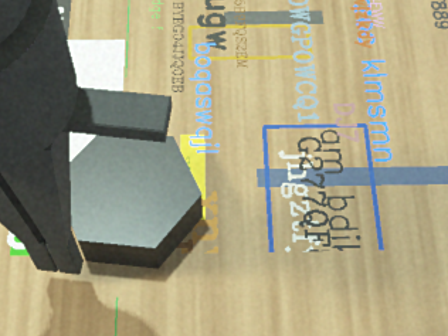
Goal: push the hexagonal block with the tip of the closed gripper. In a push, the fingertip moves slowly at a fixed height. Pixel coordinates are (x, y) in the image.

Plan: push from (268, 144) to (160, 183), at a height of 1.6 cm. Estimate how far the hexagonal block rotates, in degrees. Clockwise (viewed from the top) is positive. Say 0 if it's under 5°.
0
